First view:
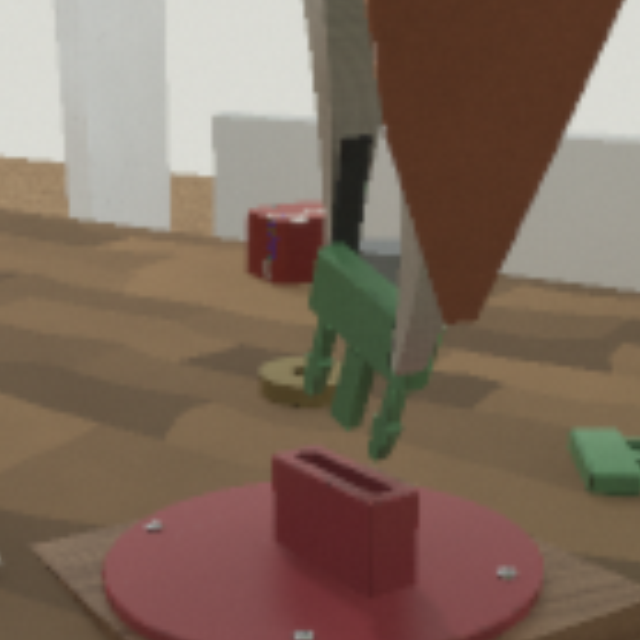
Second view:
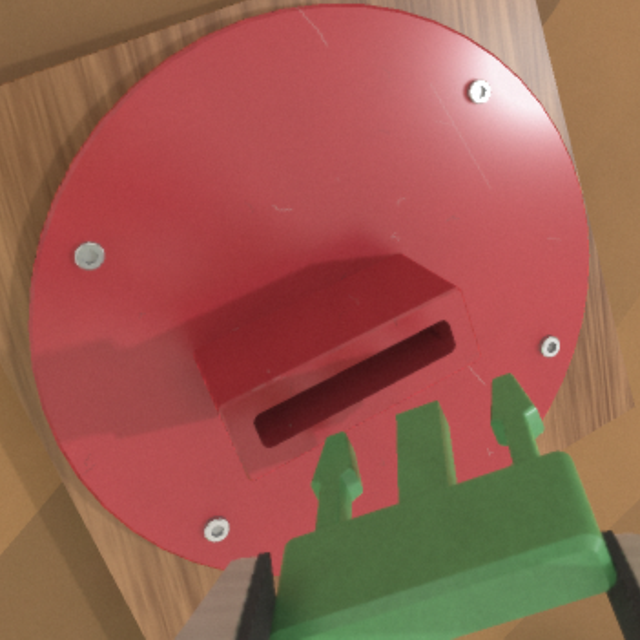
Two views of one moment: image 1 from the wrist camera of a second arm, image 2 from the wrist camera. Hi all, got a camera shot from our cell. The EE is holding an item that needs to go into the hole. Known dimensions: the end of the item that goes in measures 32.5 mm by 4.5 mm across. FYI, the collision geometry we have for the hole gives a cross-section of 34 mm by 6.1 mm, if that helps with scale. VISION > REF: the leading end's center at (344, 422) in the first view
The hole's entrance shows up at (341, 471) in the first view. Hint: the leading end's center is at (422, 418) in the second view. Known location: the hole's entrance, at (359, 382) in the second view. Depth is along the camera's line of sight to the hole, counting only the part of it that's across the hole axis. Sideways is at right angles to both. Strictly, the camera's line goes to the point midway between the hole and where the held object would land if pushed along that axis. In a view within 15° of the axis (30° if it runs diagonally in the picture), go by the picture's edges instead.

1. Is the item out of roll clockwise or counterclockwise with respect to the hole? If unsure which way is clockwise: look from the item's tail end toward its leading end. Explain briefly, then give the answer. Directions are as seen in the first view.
Across its leading end, its midline runs from (309, 387) to (382, 459)
Matched to the hole, that would run from (313, 386) to (378, 460)
So it's rolled about 4° counterclockwise
Answer: counterclockwise

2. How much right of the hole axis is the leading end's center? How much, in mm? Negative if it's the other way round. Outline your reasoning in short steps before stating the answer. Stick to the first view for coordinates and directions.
Leading end at (344, 422), hole at (341, 471)
Gap along the axis ≈ 9.8 mm
Pushed straight in, it lands at (344, 462)
Its miss has a component of 3.3 px right
Scale that way ≈ 4.25 px/mm
Offset = 3.3 / 4.25 = 0.8 mm
Answer: 0.8

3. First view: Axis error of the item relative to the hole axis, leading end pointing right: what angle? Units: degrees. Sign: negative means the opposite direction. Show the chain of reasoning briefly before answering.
Leading end at (344, 422)
30 mm back along its center line: (373, 311)
If it were straight, that would be at (345, 291)
The difference has a component of 27.7 px right
At about 4.61 px/mm, that's 27.7 / 4.61 = 6.0 mm
Its tail end leans asin(6.0 / 30) = 12° that way, so its leading end points left
Answer: -12

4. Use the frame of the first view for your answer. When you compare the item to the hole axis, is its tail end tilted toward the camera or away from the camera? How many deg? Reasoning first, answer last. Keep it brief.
If it were straight, the item would be seen about 73° from end-on
It's seen about 53° from end-on
Its tail end leans 73 - 53 = 20° toward the camera, so its leading end points away from the camera
Answer: toward, 20°

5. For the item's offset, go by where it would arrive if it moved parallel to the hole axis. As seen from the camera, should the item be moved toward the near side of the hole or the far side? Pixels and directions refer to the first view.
near

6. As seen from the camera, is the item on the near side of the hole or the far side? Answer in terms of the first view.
far

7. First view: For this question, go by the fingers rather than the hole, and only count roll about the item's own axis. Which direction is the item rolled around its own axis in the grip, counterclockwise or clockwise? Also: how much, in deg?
counterclockwise, 17°

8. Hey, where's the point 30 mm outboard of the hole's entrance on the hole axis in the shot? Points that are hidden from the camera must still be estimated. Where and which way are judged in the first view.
(341, 341)

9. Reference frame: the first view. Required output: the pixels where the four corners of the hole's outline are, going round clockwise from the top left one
(291, 455), (312, 450), (396, 489), (373, 494)

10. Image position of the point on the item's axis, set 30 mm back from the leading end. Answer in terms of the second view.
(435, 572)

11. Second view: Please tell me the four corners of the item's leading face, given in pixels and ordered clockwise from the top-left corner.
(324, 437), (512, 371), (522, 398), (336, 462)

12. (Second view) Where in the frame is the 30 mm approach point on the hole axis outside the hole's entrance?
(450, 482)

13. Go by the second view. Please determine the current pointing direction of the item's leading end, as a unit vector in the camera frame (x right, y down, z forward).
[0.02, -0.29, 0.96]

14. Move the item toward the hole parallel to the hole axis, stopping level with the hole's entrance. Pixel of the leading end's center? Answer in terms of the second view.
(395, 390)

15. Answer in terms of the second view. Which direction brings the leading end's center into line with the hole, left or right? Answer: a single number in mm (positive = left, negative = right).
3.1

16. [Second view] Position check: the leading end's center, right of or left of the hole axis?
right

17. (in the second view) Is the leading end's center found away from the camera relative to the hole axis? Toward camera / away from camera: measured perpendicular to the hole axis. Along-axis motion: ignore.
yes
